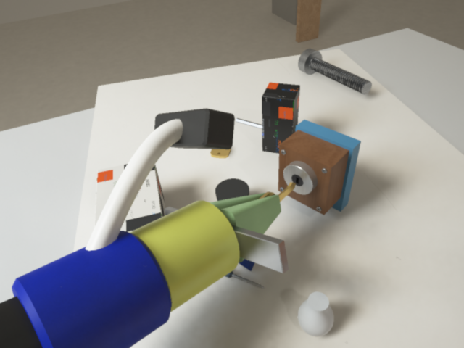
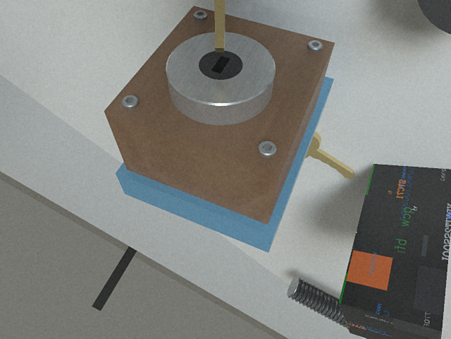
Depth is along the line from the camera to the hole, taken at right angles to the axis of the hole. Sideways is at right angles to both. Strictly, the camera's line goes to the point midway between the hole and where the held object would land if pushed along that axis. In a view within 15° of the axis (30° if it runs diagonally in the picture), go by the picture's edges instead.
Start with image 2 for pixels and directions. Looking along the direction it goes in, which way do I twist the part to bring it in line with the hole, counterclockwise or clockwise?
Twist it 22° clockwise.
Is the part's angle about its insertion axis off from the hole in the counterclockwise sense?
Yes.
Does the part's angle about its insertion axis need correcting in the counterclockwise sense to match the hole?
No.
